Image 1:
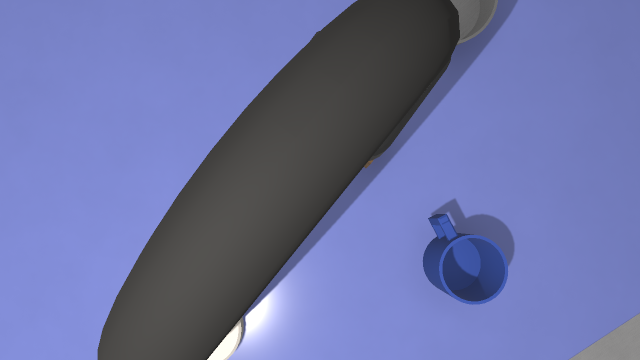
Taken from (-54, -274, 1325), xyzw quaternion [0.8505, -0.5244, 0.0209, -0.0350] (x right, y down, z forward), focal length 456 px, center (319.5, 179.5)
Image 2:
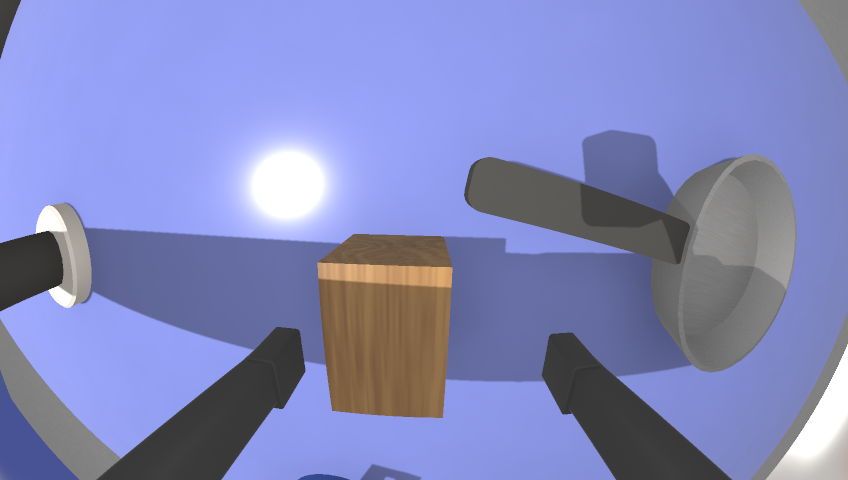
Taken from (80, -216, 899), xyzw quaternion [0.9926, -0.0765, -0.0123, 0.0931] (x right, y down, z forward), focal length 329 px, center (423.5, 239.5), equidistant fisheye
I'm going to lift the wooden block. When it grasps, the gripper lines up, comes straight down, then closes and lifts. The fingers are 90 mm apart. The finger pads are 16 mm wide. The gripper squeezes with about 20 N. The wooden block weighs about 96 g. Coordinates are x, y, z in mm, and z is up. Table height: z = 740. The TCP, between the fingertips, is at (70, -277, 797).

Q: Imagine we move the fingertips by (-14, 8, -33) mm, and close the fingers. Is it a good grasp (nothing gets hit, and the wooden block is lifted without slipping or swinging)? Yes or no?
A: Yes

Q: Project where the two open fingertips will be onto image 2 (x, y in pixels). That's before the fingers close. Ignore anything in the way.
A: (296, 304) and (491, 310)

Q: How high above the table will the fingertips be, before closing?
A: 24 mm

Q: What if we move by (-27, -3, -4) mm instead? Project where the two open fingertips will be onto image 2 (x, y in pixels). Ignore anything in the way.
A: (251, 355) and (472, 370)

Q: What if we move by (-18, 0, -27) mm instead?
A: (287, 325) and (485, 333)

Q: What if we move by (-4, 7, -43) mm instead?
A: (321, 295) and (507, 299)

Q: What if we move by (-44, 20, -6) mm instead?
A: (206, 305) and (418, 321)

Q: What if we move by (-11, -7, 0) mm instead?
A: (284, 366) and (518, 375)

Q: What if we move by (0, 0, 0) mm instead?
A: (303, 350) and (544, 355)

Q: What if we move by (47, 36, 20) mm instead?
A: (408, 252) and (686, 255)

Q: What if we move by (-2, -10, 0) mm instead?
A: (306, 372) and (540, 377)
